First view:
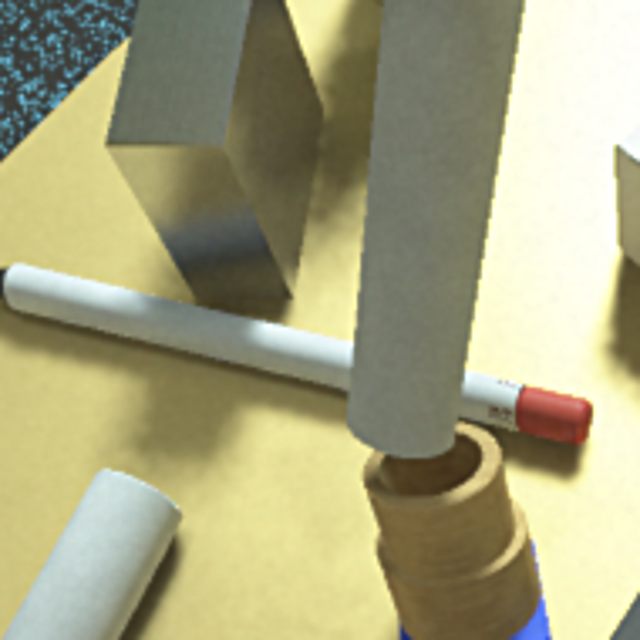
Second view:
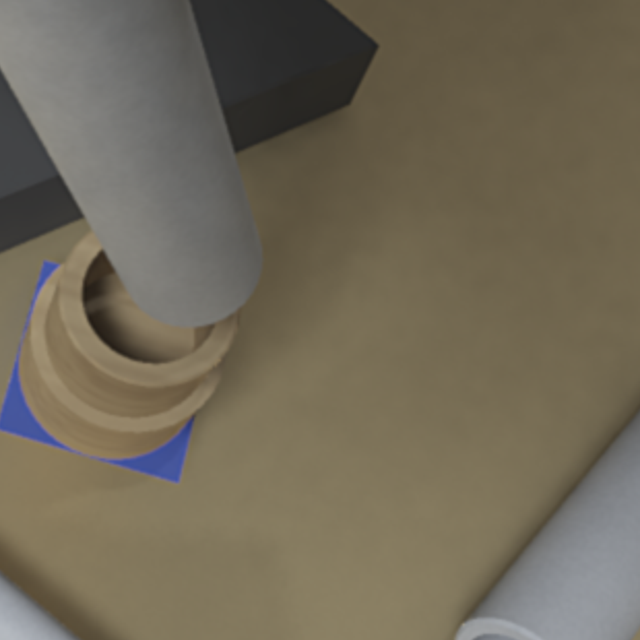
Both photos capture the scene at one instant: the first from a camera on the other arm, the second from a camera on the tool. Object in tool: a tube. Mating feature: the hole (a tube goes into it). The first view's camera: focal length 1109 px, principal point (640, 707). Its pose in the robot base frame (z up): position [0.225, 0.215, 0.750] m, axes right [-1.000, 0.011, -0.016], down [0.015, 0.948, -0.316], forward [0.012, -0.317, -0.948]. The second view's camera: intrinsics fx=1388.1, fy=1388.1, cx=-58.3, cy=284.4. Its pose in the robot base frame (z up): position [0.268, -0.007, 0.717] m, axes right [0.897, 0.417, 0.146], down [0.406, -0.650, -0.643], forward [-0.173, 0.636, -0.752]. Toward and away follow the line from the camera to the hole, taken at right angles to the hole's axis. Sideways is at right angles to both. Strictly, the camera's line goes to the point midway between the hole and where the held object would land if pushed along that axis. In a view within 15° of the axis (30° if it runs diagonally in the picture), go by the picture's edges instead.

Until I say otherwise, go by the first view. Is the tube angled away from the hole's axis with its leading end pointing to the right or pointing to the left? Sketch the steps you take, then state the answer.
Leading end at (401, 428)
50 mm back along its center line: (443, 94)
If it were straight, that would be at (302, 101)
The difference has a component of 139.0 px to the right
At about 7.79 px/mm, that's 139.0 / 7.79 = 17.8 mm
Its back end leans asin(17.8 / 50) = 21° that way, so its leading end points to the left
Answer: left
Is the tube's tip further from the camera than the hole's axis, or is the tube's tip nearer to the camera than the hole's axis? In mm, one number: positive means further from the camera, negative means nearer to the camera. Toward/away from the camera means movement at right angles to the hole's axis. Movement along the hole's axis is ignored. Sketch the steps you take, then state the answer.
The first view: leading end at (401, 428), hole at (431, 462)
The second view: leading end at (191, 261), hole at (150, 297)
Let g be the gap along the axis, d the offset away from the first view's camera, and s the offset to the right in the first view
s ≈ -3.1 mm
In the first view it looks 6.3 mm out along the axis: 0.81 g + 0.59 d + 0.01 s = 6.3
In the second view it looks 6.3 mm out along the axis: 0.38 g - 0.86 d - 0.33 s = 6.3
Solving: g = 9.3 mm, d = -2.0 mm
Answer: -2.0
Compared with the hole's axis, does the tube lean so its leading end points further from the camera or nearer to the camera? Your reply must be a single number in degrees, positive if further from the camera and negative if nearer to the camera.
-2
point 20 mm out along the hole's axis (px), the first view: (401, 359)
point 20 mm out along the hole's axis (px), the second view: (182, 239)
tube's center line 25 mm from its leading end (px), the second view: (154, 175)
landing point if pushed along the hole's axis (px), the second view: (175, 286)
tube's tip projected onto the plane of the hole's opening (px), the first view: (415, 474)
